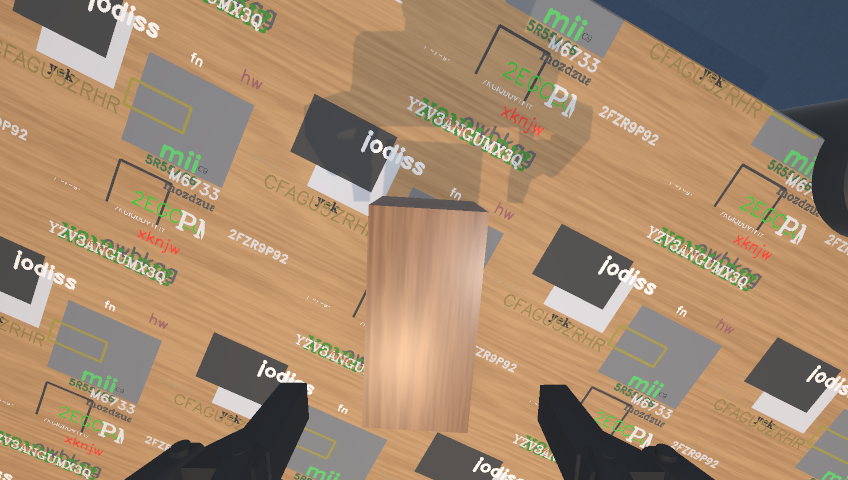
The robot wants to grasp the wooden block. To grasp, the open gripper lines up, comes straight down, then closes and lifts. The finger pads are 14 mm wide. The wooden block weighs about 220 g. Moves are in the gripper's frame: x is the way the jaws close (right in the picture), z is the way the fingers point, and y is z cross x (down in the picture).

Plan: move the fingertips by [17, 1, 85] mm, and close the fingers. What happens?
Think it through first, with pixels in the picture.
Open fingertips: [384, 307] and [521, 308]
Their height above the table: 25 mm
Way in: a finger hits the wooden block at [376, 342].
Answer: A finger hits the wooden block on the way in.
